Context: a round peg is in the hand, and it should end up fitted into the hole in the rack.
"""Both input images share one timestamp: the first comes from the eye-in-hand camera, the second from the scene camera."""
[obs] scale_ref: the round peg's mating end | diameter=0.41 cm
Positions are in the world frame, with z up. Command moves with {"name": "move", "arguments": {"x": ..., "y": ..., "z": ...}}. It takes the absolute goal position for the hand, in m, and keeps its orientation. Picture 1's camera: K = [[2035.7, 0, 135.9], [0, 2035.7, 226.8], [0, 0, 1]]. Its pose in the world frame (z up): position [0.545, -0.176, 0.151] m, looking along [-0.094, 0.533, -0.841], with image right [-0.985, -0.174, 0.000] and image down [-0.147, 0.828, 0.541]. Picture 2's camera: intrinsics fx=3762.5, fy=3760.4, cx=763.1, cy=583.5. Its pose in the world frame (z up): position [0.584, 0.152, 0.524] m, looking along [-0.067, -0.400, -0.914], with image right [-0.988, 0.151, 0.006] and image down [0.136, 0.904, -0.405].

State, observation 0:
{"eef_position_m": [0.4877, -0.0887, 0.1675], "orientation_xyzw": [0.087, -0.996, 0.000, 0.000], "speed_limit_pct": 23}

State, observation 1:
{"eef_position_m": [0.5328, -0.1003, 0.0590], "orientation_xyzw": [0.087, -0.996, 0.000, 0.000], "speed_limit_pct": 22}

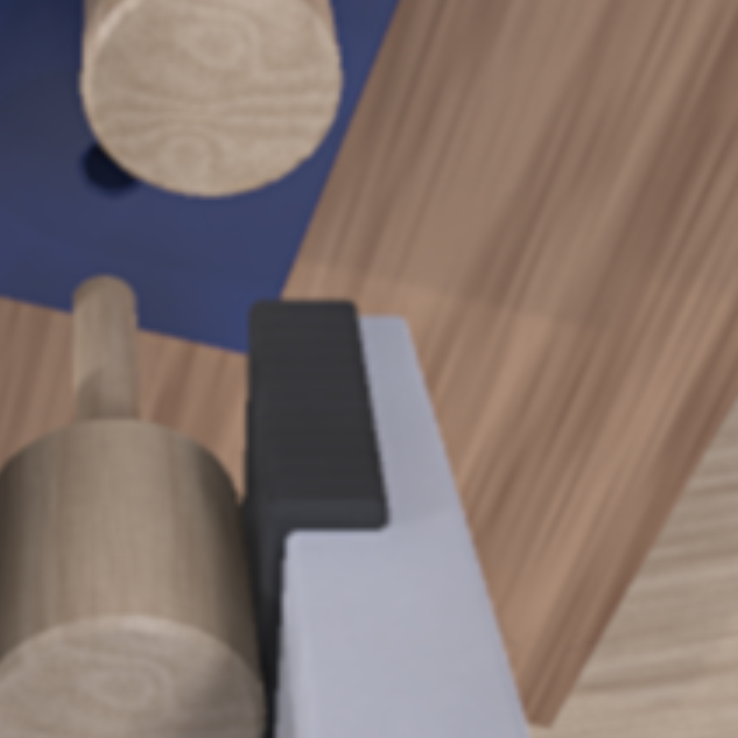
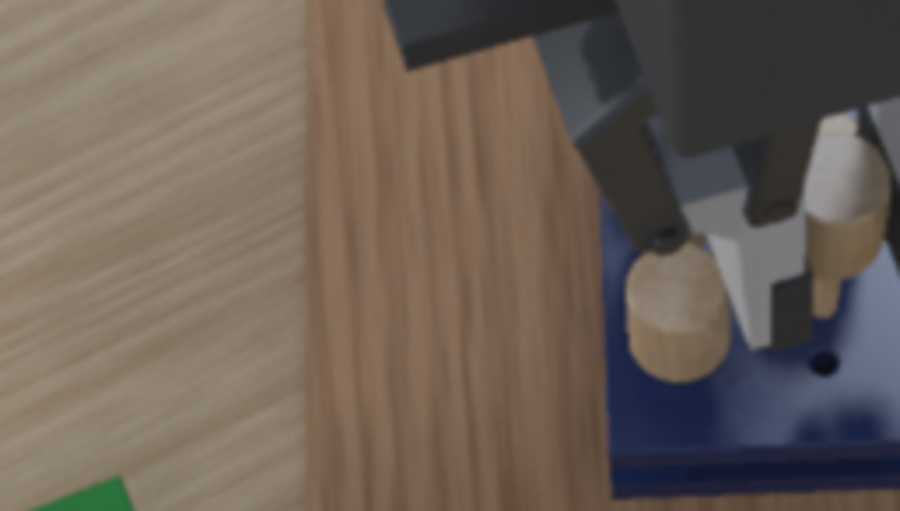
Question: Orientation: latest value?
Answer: [0.087, -0.996, 0.000, 0.000]
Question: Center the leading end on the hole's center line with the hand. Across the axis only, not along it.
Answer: {"name": "move", "arguments": {"x": 0.5323, "y": -0.1000, "z": 0.0590}}
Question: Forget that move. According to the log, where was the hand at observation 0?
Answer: [0.4877, -0.0887, 0.1675]
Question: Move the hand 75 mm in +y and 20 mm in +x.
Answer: {"name": "move", "arguments": {"x": 0.5528, "y": -0.0253, "z": 0.0590}}
